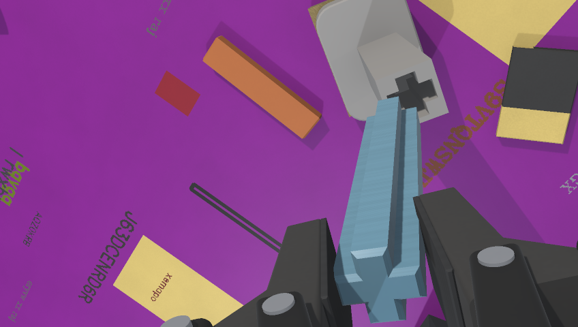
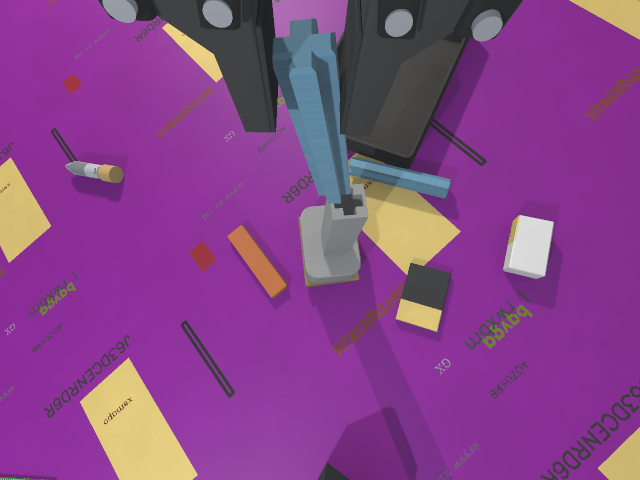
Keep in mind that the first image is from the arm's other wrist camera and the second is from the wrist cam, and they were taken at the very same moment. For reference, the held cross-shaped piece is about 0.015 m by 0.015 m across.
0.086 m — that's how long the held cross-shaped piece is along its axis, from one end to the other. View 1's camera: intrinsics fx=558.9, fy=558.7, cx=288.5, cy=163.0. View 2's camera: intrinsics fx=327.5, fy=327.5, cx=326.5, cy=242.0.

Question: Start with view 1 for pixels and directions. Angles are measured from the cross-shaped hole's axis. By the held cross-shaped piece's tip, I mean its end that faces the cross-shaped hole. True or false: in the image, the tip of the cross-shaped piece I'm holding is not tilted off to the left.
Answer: True
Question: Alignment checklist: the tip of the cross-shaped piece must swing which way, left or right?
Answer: left
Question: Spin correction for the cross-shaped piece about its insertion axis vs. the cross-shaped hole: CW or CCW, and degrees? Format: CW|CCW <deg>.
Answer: CCW 7
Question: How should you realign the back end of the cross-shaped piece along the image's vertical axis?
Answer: Tilt it up
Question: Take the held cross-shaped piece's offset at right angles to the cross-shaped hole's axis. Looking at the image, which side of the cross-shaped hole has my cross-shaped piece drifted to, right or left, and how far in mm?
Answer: Left, 8 mm
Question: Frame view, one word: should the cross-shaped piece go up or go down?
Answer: up
